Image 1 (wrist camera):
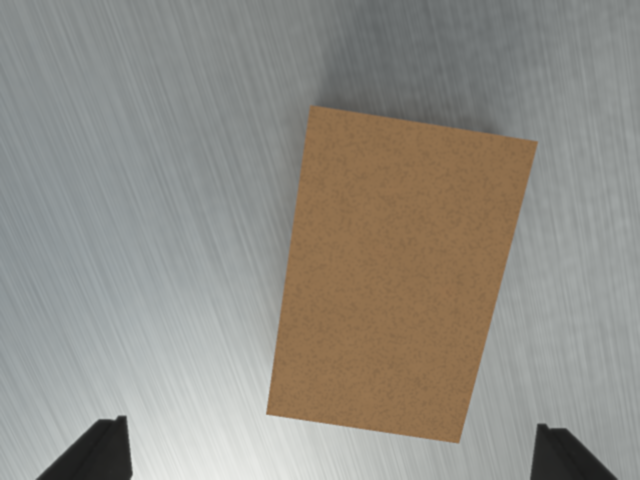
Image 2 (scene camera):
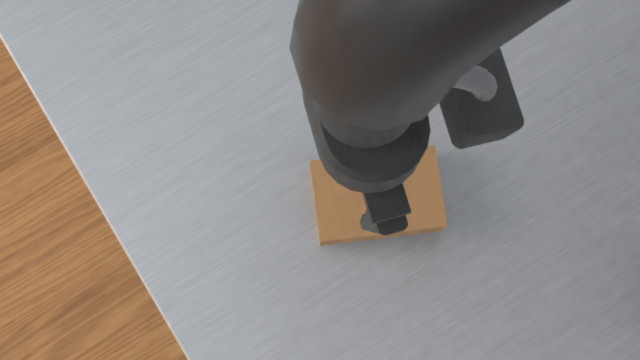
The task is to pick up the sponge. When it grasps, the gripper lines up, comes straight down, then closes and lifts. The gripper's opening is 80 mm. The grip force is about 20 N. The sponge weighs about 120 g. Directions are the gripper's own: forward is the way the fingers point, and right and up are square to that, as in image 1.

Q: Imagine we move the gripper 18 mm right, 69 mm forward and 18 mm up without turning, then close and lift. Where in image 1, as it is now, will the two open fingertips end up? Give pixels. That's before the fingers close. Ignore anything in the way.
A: (263, 258) and (510, 261)

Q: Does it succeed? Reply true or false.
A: true
